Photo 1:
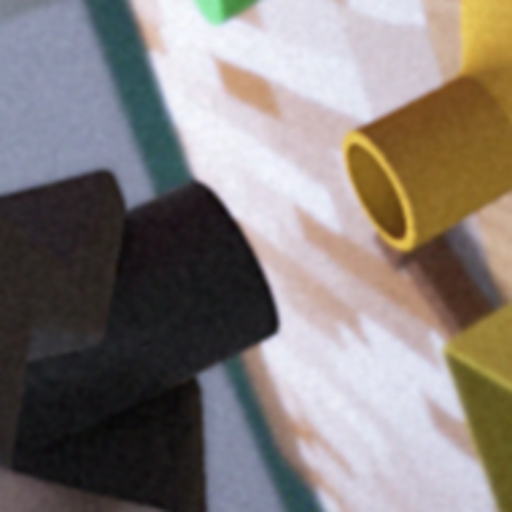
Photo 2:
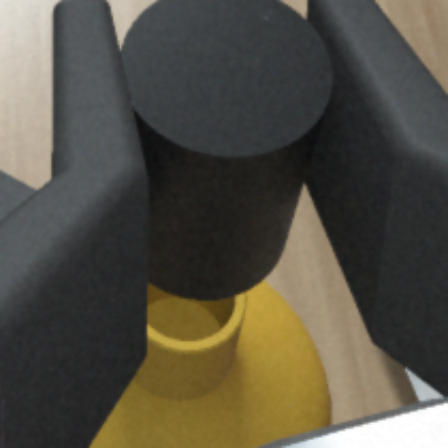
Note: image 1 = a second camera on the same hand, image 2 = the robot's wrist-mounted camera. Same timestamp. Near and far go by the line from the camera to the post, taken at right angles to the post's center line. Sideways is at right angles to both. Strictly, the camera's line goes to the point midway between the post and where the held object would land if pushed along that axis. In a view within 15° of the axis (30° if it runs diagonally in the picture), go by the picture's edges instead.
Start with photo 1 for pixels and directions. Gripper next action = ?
It's lined up and straight, so push it straight on.
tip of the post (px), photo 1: (376, 192)
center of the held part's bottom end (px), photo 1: (235, 257)
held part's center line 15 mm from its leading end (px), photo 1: (113, 313)
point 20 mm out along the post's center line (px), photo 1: (222, 267)
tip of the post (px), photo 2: (185, 293)
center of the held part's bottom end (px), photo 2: (199, 220)
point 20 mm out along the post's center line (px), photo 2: (198, 214)
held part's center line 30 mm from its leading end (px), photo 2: (224, 70)
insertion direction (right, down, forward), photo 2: [0.00, 0.65, 0.76]
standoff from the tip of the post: 18.1 mm
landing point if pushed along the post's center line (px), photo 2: (187, 290)
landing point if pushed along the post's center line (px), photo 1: (374, 189)
